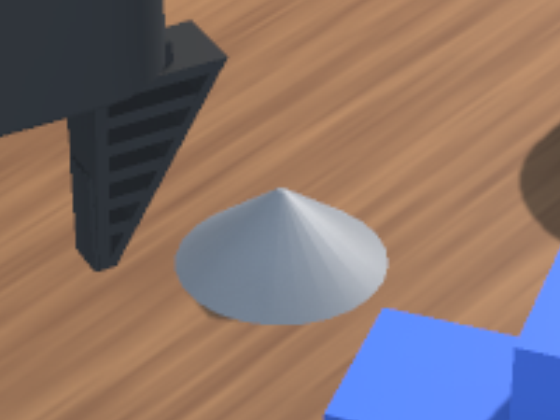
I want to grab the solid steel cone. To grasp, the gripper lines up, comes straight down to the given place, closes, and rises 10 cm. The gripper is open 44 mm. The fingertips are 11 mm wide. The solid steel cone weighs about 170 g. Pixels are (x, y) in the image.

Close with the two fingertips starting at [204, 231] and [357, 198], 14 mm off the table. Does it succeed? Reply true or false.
false
